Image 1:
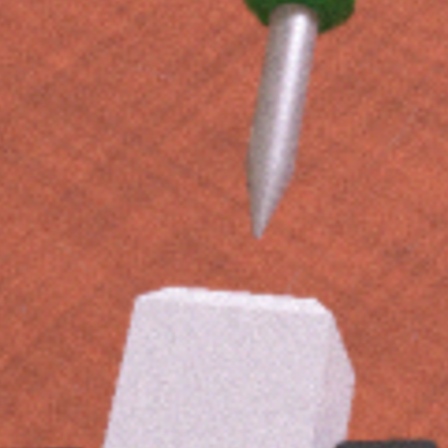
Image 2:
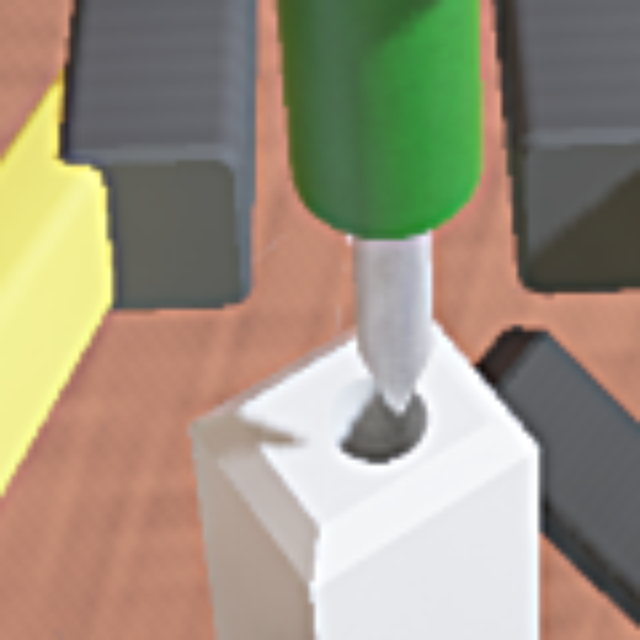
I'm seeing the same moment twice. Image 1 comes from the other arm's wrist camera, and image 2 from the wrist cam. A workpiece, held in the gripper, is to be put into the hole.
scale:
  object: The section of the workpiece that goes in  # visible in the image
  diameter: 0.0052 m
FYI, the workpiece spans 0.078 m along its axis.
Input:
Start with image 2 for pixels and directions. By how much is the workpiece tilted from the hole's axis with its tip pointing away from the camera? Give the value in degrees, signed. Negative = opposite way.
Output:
1

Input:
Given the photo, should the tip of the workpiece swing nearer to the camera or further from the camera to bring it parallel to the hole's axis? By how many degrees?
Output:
Nearer, 1 degree

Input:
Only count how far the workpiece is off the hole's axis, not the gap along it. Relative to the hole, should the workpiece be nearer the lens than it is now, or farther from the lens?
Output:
Farther

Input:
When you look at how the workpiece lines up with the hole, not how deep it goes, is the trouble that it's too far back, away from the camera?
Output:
No
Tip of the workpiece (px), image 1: (257, 237)
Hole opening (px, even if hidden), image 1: (259, 313)
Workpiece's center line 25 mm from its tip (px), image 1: (293, 29)
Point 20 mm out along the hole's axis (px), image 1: (290, 142)
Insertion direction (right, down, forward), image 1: [-0.20, 0.88, -0.43]
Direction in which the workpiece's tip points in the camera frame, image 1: [-0.19, 0.89, -0.42]
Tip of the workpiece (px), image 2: (399, 409)
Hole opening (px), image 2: (377, 418)
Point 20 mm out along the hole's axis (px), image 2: (367, 251)
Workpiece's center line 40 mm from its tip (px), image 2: (380, 46)
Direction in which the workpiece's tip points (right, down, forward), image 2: [0.05, 0.74, 0.67]
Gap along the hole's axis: 6.6 mm
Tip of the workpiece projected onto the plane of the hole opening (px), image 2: (401, 462)
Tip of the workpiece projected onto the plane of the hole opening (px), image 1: (245, 297)

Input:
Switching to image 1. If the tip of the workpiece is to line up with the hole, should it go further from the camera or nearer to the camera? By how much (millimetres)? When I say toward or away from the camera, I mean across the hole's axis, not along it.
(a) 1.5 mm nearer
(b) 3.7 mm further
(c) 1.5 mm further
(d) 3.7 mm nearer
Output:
b
